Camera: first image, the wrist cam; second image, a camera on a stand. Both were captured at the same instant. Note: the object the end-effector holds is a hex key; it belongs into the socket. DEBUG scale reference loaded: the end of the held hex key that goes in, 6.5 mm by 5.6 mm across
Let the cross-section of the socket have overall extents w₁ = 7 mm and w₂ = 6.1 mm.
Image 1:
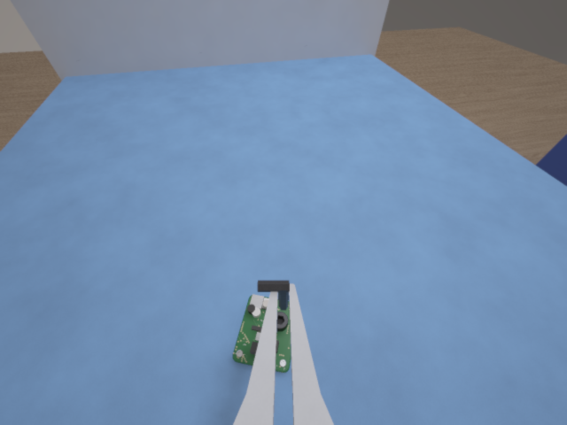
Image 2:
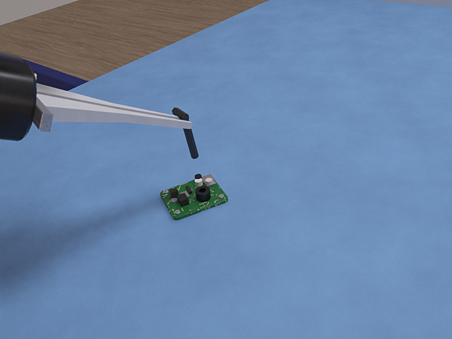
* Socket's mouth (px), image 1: (280, 319)
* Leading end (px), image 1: (283, 306)
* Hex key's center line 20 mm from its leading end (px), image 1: (283, 297)
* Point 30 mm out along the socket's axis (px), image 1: (280, 306)
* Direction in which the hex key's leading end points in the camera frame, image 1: [0.00, 0.59, 0.81]
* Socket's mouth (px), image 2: (202, 190)
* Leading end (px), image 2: (195, 157)
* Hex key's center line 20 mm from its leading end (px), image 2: (189, 137)
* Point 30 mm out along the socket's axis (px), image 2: (197, 162)
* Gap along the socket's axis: 37.7 mm
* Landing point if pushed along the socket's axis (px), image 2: (201, 192)
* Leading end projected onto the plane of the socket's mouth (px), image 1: (282, 323)

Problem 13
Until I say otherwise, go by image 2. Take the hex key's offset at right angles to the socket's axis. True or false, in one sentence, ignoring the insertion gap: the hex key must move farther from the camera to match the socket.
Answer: True, it must move farther from the camera.

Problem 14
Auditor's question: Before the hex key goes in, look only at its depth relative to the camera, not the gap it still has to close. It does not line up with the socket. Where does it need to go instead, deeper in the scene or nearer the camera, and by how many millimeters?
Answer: Deeper in the scene, 3.2 mm

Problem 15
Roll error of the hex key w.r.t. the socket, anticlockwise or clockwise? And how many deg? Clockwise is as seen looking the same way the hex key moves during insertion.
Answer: Hard to tell from this view: probably between 5° clockwise and 25° anticlockwise. I'd look again from closer, or from another side.

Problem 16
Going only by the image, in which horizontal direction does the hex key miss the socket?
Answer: Leftward

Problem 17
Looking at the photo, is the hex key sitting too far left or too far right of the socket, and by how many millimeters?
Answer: Too far left, 1.2 mm

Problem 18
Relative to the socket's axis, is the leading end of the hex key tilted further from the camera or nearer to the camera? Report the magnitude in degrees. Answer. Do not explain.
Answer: 2° further
